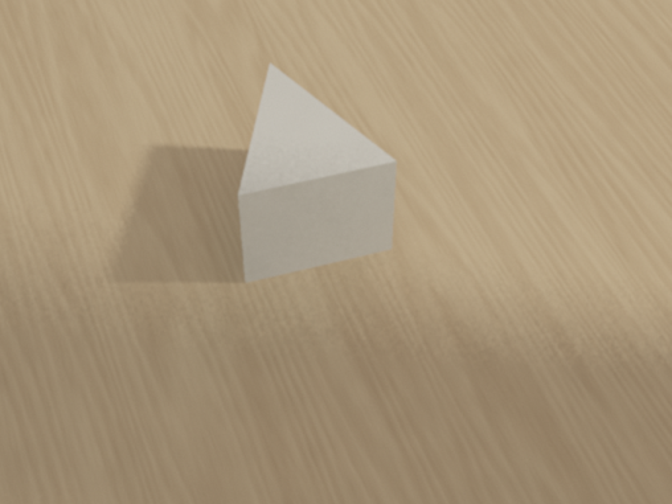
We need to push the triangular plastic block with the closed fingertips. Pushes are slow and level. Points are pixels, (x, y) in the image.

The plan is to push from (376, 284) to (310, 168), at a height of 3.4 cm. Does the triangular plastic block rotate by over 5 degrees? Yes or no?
No
